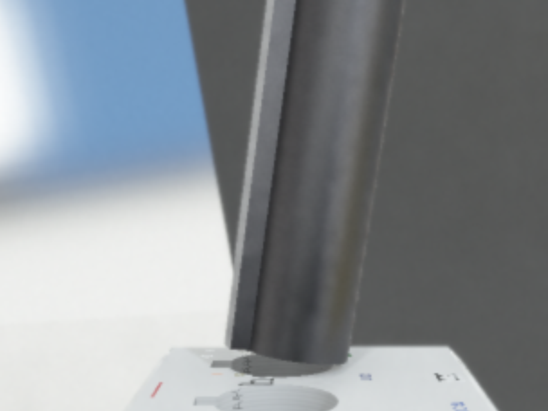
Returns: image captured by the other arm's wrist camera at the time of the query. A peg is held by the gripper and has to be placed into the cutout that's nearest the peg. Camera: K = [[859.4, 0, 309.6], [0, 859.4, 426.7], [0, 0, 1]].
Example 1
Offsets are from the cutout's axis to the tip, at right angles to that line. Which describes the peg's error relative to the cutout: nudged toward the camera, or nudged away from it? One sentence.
It's nudged toward the camera.

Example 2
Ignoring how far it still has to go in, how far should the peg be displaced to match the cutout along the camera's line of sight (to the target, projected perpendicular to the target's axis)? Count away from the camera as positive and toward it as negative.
+2.2 mm

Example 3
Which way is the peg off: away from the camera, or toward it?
toward

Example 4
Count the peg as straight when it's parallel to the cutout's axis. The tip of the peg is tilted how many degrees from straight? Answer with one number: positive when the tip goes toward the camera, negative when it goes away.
+4°

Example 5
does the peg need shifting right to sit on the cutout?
no

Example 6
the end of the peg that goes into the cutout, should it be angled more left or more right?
right
